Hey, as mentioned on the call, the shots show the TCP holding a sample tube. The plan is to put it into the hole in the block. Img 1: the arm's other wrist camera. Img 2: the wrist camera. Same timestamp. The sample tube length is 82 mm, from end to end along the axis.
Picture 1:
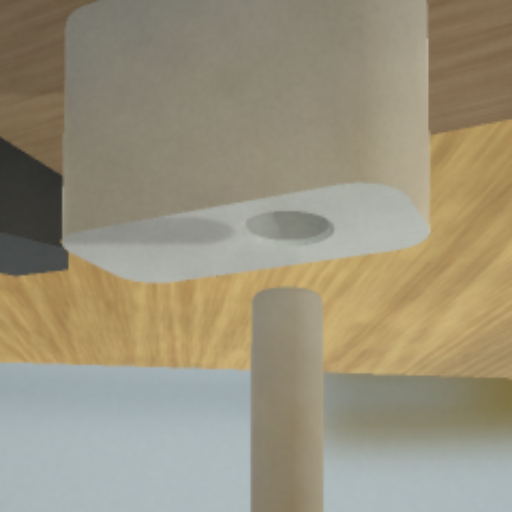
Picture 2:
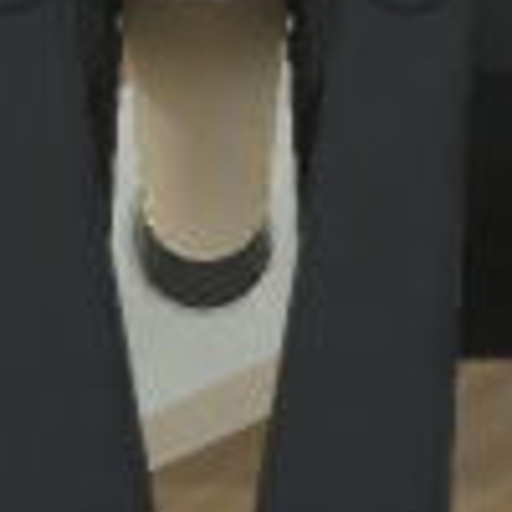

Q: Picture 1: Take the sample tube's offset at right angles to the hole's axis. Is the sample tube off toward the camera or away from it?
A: away
